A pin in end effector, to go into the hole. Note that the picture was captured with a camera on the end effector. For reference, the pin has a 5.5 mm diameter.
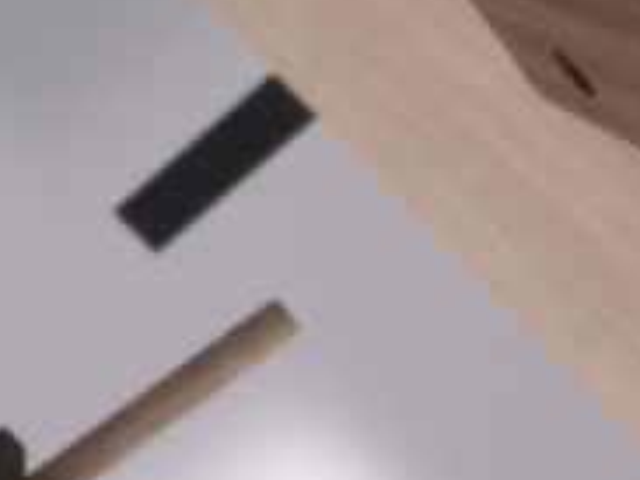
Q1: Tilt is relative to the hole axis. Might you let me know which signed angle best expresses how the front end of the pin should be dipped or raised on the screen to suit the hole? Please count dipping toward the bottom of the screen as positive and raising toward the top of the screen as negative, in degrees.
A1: -3.8°
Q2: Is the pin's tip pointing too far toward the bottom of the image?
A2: Yes
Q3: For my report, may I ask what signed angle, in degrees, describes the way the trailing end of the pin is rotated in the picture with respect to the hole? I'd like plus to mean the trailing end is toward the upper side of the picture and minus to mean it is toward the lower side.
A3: +3.8°
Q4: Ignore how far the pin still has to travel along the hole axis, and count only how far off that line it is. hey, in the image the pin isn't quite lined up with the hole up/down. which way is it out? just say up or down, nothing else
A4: down
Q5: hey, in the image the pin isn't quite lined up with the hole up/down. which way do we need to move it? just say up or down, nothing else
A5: up
